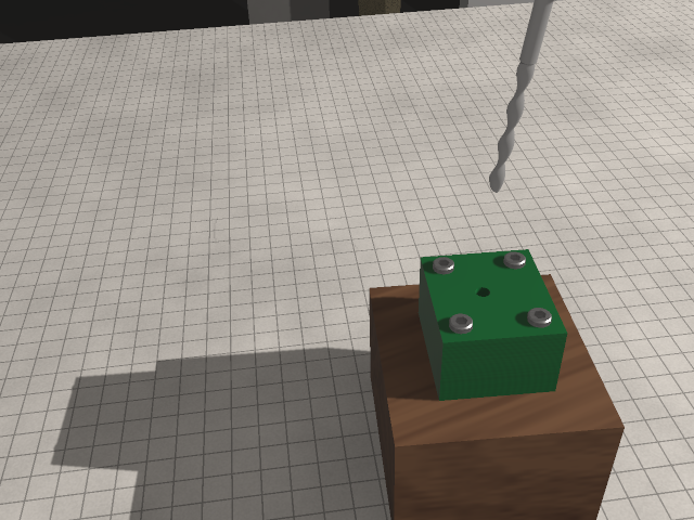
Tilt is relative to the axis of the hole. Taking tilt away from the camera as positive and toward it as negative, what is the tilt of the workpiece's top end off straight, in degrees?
-2°
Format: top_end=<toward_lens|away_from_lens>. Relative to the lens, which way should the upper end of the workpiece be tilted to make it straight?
top_end=away_from_lens
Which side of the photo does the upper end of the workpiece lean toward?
The right.
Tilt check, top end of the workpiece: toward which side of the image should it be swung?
Left
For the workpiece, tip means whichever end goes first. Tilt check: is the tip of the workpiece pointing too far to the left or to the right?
left
